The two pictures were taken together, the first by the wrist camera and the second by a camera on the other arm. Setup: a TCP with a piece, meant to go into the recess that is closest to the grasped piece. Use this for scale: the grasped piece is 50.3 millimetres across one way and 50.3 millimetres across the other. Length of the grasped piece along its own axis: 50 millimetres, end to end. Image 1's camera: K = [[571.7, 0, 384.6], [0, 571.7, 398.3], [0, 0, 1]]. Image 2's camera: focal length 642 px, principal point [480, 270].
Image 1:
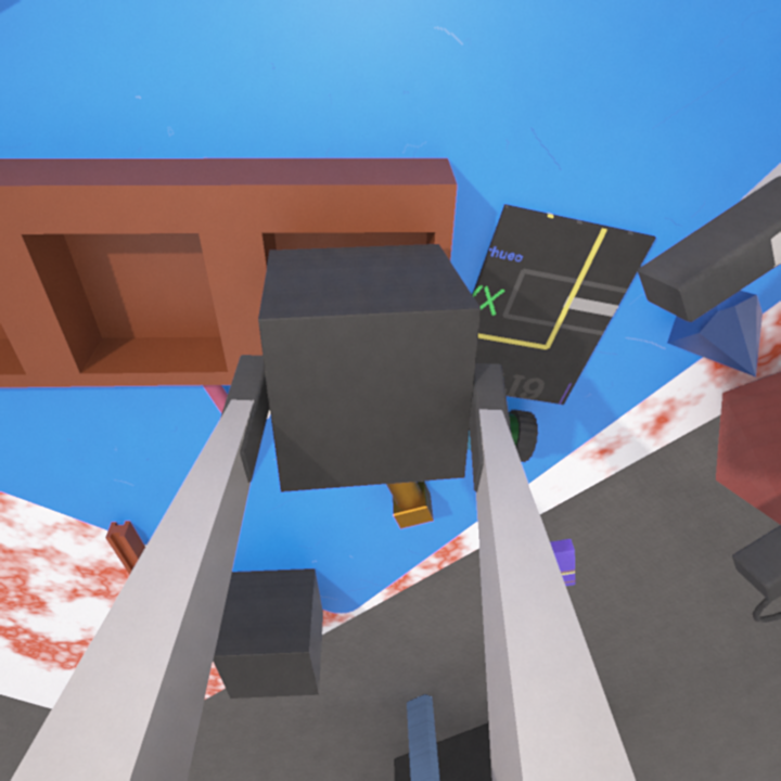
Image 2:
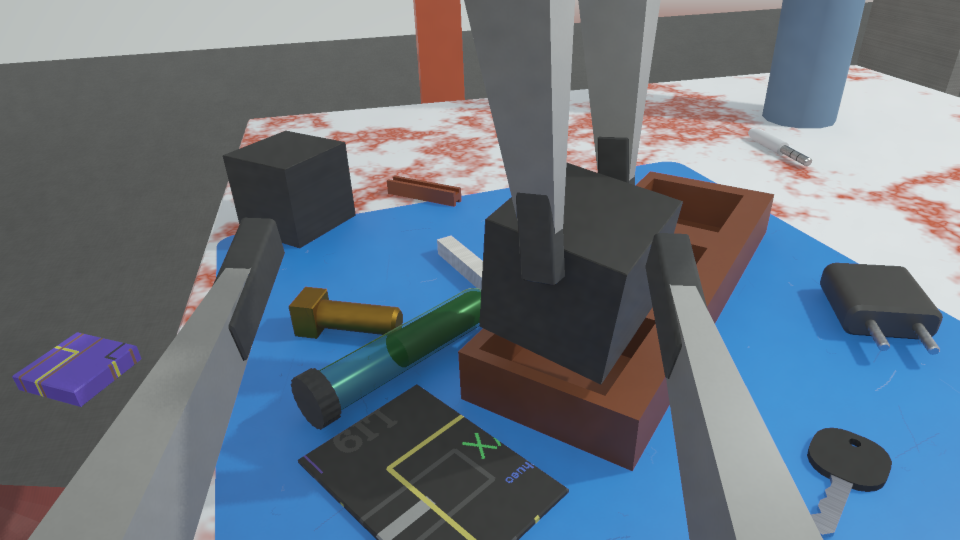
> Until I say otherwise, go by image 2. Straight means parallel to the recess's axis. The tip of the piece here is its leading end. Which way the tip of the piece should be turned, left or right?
It should be turned to the right.
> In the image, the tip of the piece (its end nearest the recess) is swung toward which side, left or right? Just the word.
left
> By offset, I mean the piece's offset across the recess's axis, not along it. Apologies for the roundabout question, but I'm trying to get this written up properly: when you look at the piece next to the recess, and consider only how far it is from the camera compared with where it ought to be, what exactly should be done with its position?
Move it farther from the camera
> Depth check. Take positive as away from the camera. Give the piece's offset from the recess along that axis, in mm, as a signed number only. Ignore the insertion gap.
-2.0
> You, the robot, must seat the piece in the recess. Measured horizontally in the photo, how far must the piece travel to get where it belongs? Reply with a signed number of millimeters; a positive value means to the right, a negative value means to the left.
+0.9 mm
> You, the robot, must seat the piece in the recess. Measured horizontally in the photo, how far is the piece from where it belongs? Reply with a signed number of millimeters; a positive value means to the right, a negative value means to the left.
-0.9 mm
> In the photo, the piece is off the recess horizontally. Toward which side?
The left side
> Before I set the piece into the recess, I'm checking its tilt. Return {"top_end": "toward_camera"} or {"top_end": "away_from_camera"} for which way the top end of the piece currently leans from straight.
{"top_end": "toward_camera"}
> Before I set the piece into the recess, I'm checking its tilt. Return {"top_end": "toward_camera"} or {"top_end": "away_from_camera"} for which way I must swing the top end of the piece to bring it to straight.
{"top_end": "away_from_camera"}
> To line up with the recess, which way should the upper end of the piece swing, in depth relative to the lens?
Away from the lens
